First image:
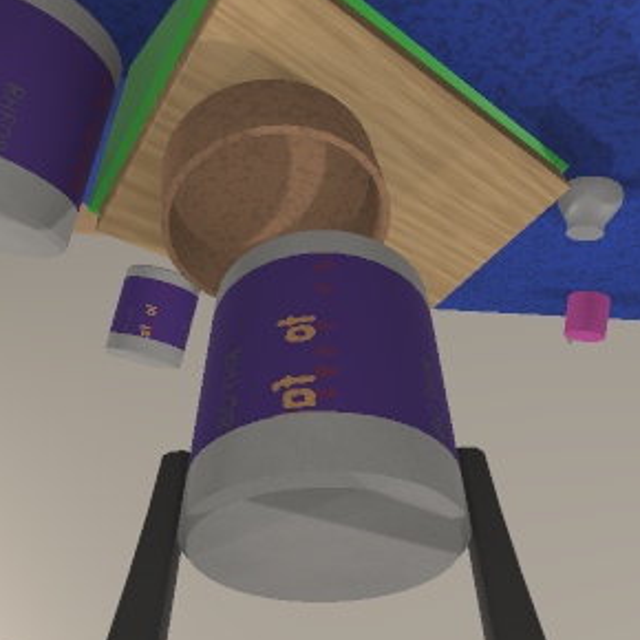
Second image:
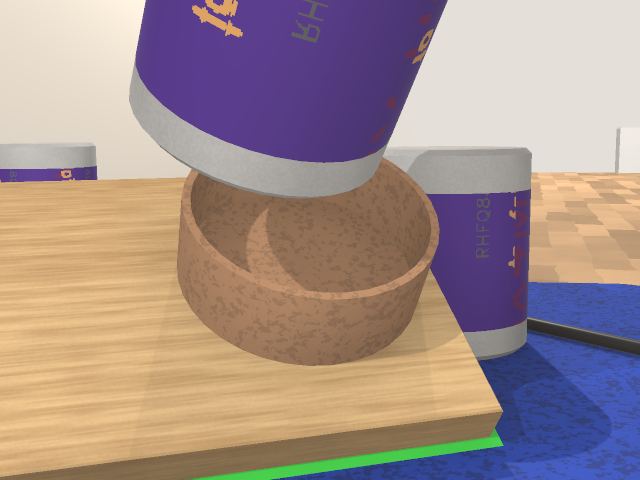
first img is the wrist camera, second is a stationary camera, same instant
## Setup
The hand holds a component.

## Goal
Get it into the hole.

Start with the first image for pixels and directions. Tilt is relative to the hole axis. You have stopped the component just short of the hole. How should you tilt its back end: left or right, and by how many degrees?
Right, 8°

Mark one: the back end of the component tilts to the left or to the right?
left

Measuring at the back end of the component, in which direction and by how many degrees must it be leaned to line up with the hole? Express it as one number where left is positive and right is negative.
-8°

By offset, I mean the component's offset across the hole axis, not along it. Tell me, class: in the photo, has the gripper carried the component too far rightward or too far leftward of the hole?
It has carried it too far rightward.

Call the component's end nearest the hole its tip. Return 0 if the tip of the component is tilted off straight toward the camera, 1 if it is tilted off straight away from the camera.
1

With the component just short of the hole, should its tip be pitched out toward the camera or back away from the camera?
Out toward the camera

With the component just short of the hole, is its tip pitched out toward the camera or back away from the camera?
Back away from the camera

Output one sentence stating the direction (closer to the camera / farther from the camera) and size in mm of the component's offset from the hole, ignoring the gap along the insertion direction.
The component is 15 mm farther from the camera.

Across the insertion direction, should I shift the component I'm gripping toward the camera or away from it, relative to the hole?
I should shift it toward the camera.

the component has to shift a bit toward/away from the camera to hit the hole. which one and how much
toward, 15 mm
